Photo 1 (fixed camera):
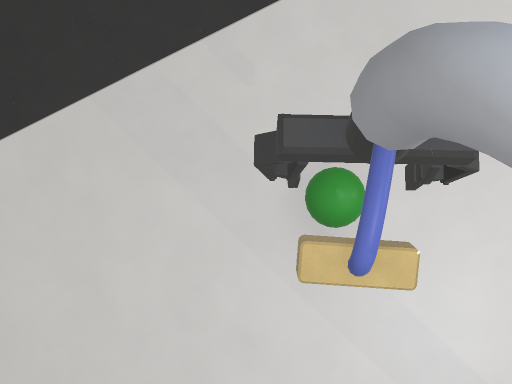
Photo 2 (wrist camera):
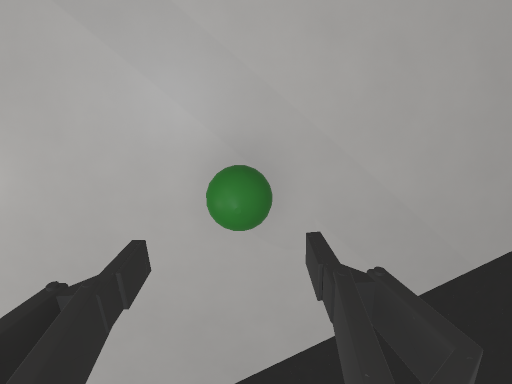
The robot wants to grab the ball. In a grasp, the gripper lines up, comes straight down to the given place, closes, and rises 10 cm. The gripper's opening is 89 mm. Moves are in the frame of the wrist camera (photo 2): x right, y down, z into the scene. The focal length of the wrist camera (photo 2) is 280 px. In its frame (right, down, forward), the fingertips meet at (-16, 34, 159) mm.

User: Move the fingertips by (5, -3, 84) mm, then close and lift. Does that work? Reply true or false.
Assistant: false

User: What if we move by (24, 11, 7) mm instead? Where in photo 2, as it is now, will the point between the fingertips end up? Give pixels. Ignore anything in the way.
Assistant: (269, 267)

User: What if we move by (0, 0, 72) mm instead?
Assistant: (236, 233)

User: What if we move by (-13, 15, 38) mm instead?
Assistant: (214, 261)

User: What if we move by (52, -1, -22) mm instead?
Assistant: (328, 260)
